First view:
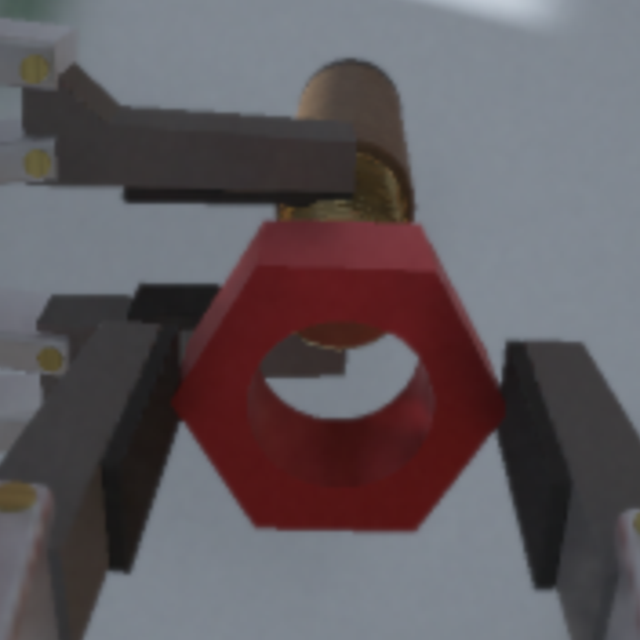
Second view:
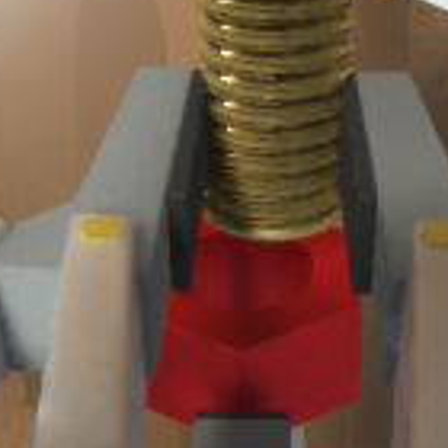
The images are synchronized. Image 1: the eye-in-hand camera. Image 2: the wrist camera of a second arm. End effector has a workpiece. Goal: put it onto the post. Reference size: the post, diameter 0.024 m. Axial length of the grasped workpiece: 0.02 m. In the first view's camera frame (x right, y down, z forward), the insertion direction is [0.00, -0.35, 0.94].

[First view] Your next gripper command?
Tilt the workpiece's back end 2° left and 2° away from the camera, pivoting on its leading end. Move the workpiece 5.0 mm toward the camera. Then slide it straight on.
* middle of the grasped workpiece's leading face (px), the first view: (337, 345)
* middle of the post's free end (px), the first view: (340, 285)
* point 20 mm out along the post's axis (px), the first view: (337, 340)
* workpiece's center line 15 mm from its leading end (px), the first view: (339, 390)
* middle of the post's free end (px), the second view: (271, 207)
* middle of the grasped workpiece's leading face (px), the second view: (240, 267)
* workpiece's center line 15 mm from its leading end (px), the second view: (244, 337)
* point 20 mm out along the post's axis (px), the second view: (270, 309)
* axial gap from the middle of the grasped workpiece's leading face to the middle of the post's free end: 11.5 mm
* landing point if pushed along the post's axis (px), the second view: (240, 206)
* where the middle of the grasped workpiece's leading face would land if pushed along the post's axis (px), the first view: (339, 314)
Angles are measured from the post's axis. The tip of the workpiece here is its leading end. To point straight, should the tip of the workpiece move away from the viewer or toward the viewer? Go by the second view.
away
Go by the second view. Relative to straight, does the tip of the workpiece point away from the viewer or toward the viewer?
toward
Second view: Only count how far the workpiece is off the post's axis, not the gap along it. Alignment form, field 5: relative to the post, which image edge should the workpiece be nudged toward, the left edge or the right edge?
Right edge
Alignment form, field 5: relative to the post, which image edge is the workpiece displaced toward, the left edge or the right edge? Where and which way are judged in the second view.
Left edge
